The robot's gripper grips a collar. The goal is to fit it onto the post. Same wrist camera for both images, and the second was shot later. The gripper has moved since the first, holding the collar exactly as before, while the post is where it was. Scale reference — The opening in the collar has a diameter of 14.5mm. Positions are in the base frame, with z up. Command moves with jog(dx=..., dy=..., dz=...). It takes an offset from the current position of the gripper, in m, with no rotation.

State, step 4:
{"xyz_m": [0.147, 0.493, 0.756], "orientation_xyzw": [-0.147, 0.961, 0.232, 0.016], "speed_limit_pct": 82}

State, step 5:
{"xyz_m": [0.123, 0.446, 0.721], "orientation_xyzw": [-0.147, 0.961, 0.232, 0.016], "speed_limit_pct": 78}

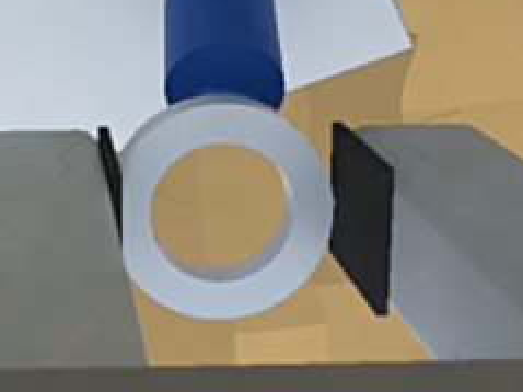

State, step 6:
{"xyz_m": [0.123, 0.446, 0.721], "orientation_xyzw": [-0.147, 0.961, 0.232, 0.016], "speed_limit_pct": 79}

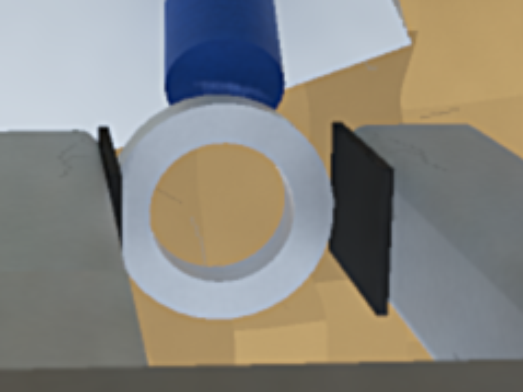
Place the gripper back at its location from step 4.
jog(dx=0.024, dy=0.047, dz=0.035)
